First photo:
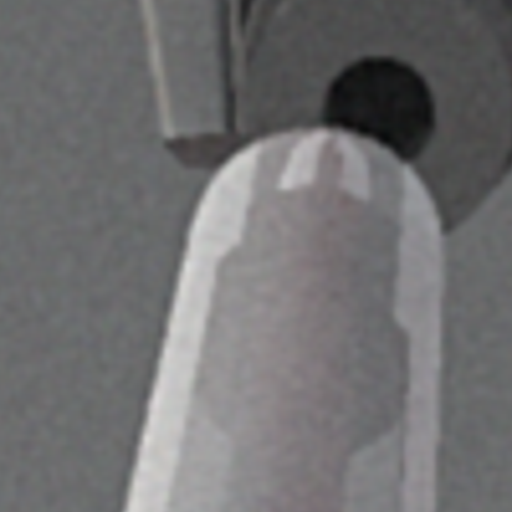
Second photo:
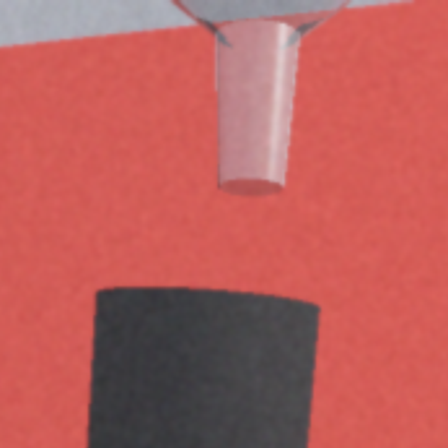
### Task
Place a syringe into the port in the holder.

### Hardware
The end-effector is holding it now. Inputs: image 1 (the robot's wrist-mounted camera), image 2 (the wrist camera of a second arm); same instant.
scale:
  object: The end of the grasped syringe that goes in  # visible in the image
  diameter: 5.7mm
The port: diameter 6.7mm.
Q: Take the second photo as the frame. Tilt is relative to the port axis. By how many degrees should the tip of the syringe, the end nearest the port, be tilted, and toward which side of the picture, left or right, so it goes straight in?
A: 2° to the left
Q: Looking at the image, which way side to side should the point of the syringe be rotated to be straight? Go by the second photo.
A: Left
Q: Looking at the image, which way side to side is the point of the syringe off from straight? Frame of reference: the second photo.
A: Right
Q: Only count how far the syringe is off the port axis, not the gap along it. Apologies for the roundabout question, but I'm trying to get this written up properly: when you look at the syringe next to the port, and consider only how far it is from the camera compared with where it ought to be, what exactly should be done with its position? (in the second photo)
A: Move it closer to the camera
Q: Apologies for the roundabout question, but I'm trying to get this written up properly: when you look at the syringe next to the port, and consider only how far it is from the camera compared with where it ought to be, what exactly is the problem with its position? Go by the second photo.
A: It's too far from the camera
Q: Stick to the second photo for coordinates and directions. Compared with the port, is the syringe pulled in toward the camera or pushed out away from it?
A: Pushed out
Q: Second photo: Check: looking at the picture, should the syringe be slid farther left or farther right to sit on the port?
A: Farther left
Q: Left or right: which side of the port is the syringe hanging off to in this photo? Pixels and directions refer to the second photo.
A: right
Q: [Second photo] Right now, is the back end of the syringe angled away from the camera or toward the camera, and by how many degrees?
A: Away from the camera, 6 degrees
